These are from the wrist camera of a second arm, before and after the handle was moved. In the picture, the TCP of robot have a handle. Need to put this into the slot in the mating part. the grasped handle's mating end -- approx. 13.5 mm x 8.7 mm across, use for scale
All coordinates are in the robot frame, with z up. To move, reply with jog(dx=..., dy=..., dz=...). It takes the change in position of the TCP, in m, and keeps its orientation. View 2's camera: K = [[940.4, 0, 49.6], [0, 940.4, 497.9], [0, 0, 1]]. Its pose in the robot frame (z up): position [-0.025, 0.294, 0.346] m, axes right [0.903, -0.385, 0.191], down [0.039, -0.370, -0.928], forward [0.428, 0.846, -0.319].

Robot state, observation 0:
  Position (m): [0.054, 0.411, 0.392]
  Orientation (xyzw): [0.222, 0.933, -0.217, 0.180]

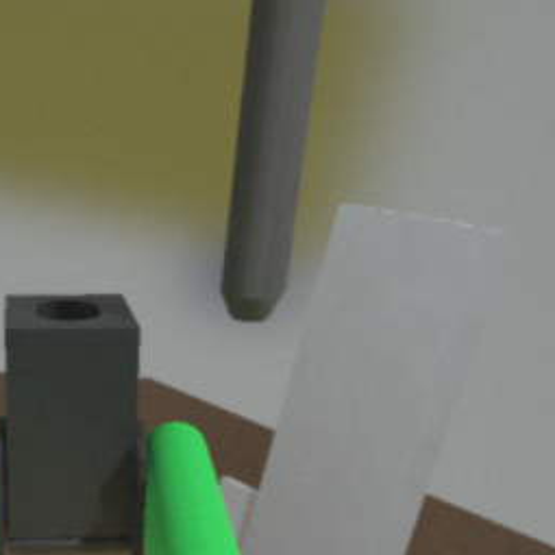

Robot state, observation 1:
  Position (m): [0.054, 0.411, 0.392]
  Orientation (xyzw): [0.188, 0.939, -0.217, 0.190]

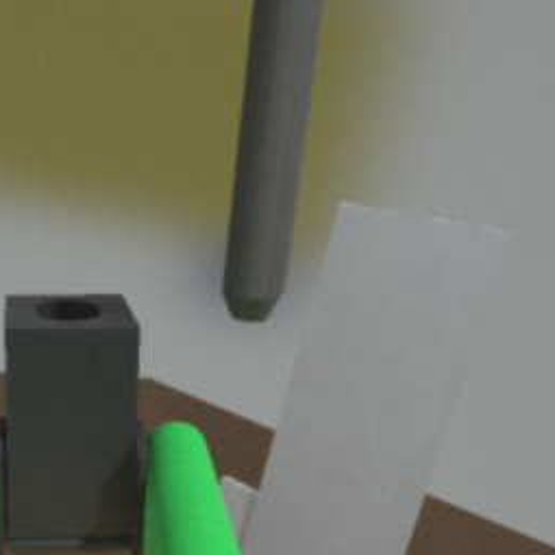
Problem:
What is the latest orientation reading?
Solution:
[0.188, 0.939, -0.217, 0.190]

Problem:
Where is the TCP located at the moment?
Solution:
[0.054, 0.411, 0.392]

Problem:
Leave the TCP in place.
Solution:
jog(dx=0.000, dy=0.000, dz=0.000)
